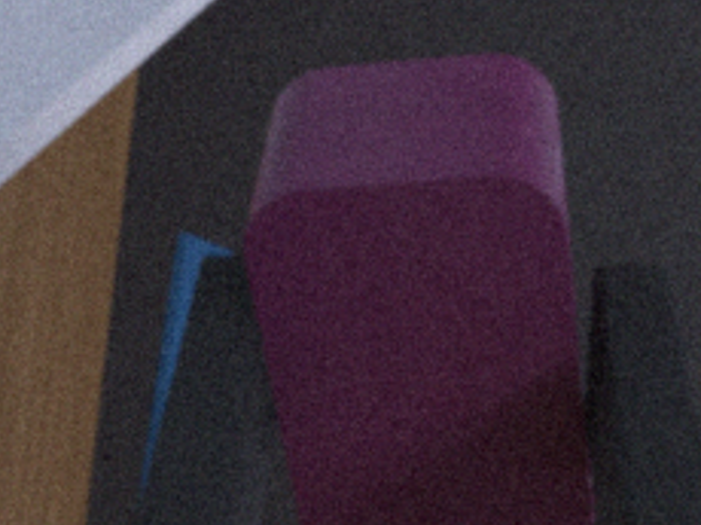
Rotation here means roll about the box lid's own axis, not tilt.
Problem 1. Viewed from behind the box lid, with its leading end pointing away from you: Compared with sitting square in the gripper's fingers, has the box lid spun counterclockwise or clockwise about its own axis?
Counterclockwise

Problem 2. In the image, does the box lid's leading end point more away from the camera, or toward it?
Away
